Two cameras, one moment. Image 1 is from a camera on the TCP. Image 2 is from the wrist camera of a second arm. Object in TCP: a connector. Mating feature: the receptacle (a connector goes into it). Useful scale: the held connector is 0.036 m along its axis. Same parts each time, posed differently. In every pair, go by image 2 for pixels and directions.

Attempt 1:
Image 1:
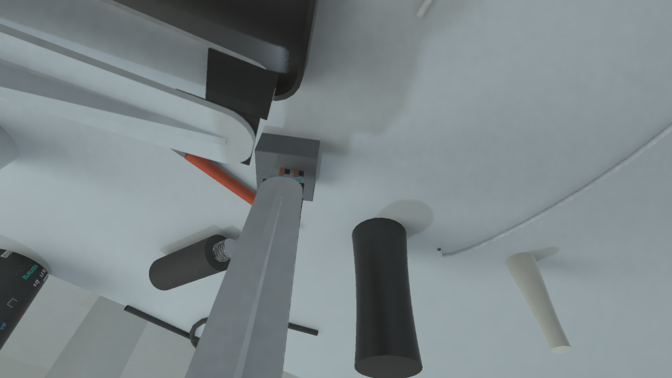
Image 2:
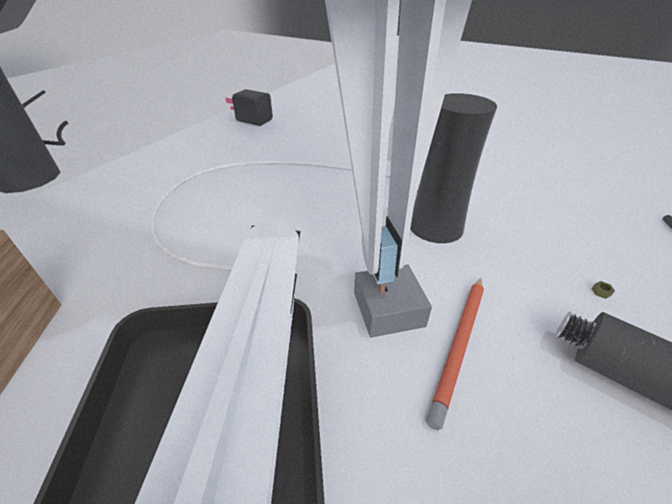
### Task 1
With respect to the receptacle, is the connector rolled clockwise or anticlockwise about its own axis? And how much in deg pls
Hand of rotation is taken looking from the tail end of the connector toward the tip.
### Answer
Anticlockwise, 0.9°
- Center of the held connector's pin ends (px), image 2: [379, 286]

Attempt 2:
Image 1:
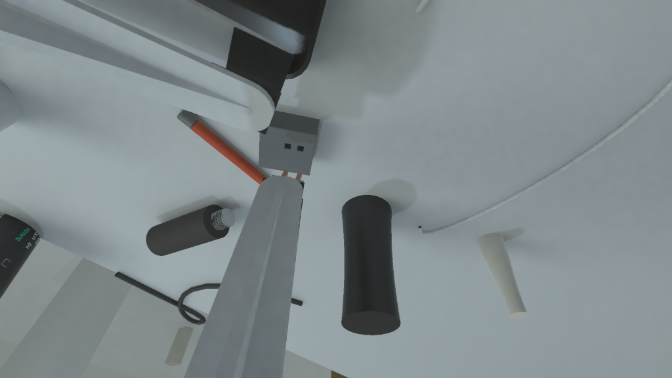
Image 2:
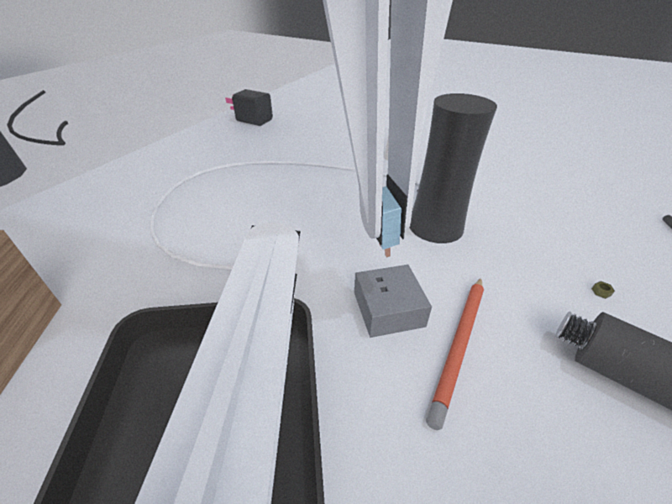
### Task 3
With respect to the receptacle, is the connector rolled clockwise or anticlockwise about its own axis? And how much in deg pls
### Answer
Anticlockwise, 4.4°
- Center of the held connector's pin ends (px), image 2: [384, 250]

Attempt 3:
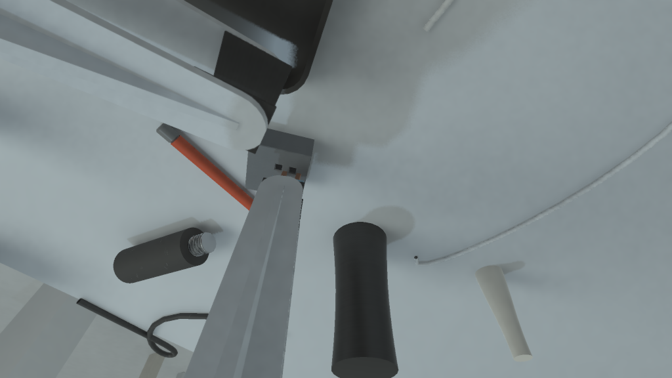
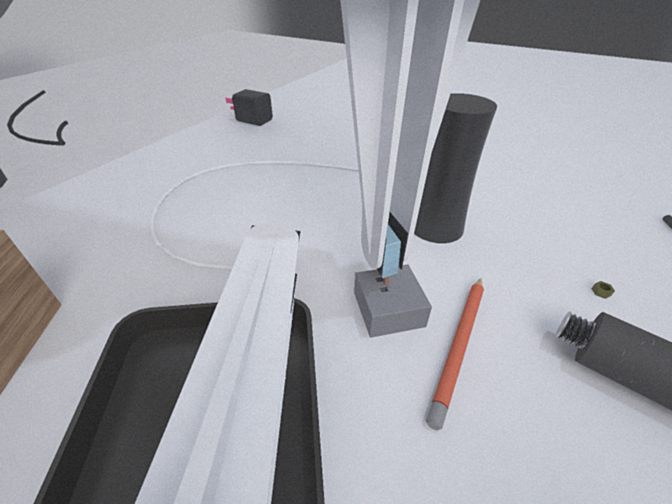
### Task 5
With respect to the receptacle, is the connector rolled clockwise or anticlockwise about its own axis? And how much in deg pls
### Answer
Anticlockwise, 7.3°
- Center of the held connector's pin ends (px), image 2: [382, 277]

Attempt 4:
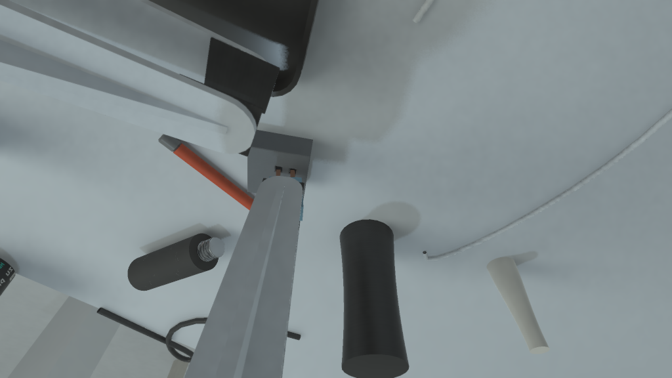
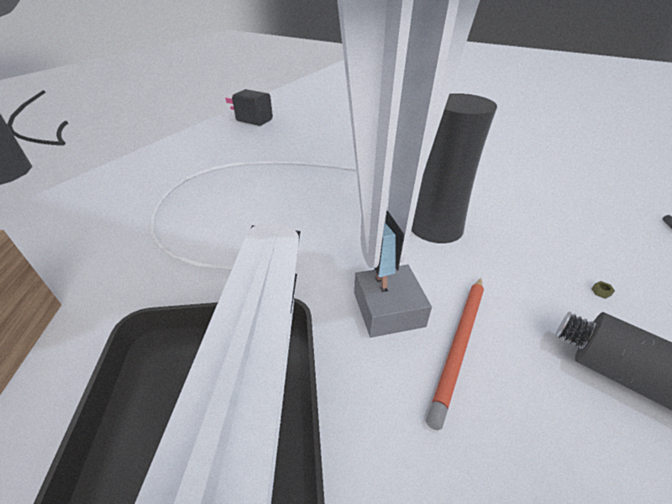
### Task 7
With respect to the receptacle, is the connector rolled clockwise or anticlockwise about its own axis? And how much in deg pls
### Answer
Anticlockwise, 3.4°
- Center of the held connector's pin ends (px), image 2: [381, 282]

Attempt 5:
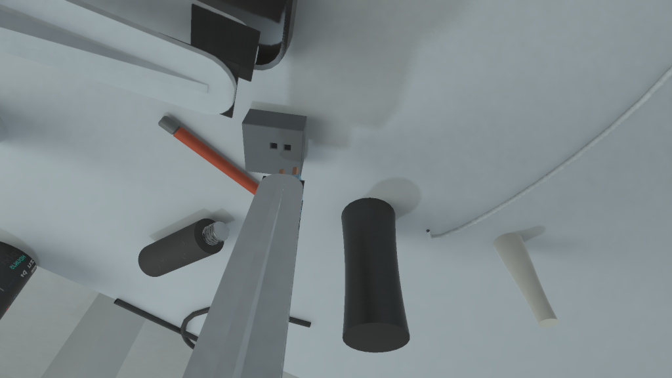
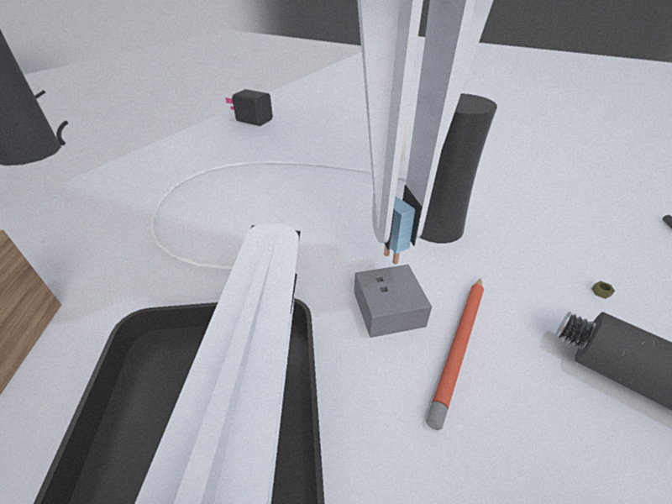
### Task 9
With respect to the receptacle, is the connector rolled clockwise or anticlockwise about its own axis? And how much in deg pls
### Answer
Anticlockwise, 18.5°
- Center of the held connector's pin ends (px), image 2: [390, 258]

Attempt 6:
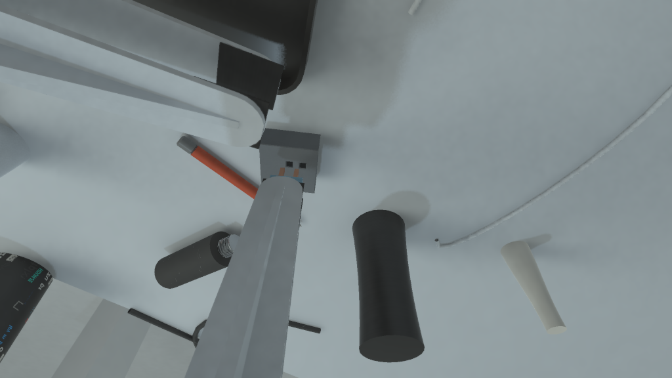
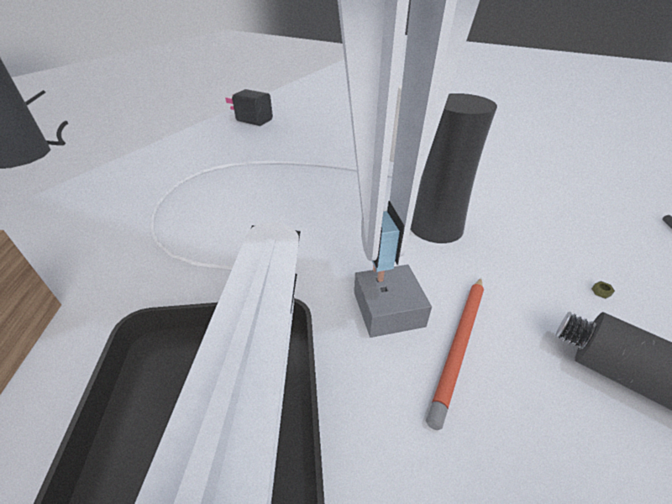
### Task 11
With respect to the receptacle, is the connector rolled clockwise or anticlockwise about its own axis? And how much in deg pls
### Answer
Anticlockwise, 1.5°
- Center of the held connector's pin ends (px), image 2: [377, 274]
